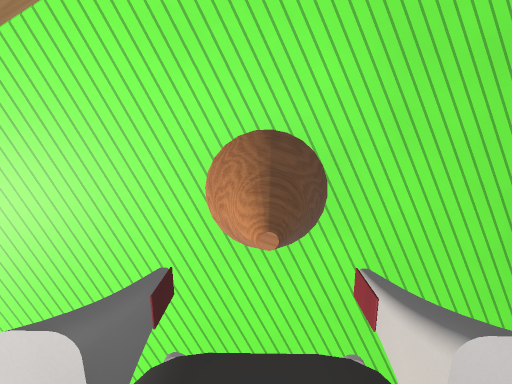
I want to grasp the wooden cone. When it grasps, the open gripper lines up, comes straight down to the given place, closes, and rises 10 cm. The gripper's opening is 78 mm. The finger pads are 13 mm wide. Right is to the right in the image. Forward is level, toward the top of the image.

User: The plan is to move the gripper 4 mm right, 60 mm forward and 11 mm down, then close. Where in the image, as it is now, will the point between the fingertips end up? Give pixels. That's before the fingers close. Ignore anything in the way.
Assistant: [273, 139]

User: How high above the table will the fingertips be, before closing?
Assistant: 53 mm

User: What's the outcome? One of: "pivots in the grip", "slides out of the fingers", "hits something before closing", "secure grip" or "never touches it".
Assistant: never touches it

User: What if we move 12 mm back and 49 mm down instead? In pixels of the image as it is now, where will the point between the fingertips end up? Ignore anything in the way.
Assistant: [262, 256]
